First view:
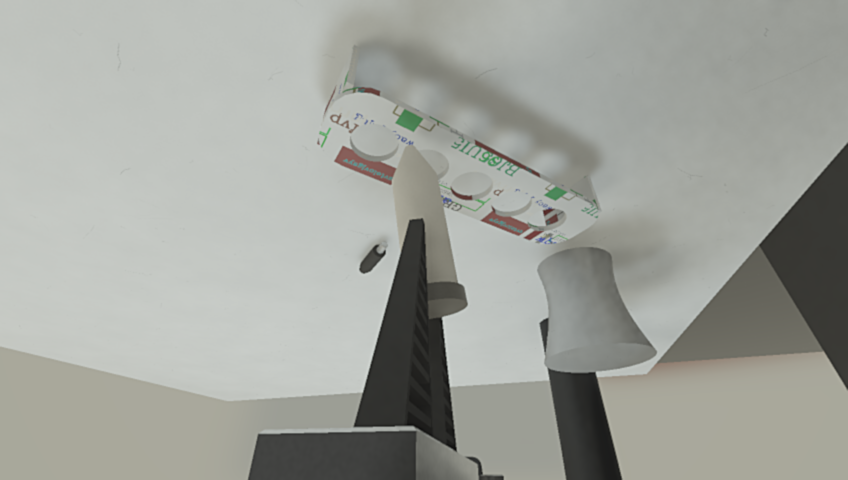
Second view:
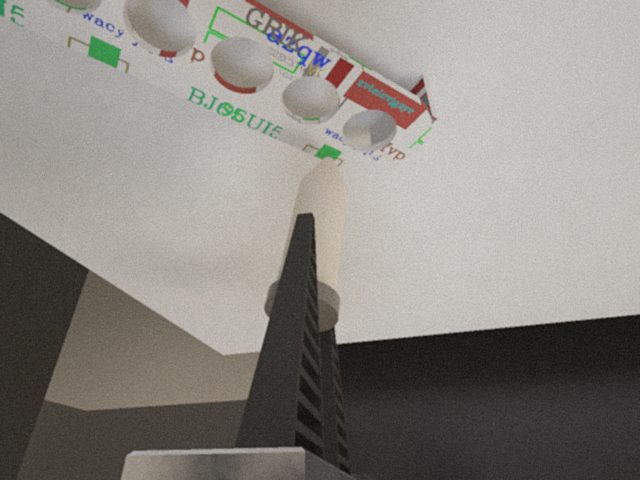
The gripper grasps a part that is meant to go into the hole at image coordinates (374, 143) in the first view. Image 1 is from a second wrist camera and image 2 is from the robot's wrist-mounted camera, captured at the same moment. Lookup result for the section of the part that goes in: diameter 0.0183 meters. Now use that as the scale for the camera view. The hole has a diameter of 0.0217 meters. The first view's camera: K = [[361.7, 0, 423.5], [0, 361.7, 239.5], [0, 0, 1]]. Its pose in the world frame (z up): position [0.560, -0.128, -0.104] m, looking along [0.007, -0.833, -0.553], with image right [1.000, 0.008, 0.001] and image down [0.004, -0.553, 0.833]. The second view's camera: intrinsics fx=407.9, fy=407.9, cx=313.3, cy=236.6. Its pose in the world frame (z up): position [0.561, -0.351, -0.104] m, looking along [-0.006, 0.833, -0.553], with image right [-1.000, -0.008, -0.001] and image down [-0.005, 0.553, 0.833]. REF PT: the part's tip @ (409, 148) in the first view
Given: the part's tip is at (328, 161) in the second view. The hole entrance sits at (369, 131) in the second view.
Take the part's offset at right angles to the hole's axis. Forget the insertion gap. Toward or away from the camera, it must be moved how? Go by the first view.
Away from the camera
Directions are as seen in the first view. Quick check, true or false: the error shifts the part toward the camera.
True
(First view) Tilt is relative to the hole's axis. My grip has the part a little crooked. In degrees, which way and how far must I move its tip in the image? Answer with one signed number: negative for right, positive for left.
-9°
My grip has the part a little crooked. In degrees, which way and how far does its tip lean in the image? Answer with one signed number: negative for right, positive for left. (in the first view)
9°
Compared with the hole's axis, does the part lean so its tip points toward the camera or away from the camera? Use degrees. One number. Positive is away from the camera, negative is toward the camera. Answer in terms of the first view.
-5
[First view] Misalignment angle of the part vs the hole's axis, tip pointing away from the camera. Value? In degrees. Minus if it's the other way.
-5
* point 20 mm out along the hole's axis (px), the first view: (370, 176)
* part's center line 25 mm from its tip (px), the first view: (417, 198)
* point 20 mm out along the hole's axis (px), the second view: (373, 169)
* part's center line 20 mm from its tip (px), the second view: (322, 196)
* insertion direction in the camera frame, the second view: [0.00, -0.83, 0.55]
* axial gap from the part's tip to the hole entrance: 10.1 mm
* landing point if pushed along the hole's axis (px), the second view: (328, 143)
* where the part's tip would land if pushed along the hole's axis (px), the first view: (410, 132)
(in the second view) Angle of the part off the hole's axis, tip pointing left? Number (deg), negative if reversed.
-7
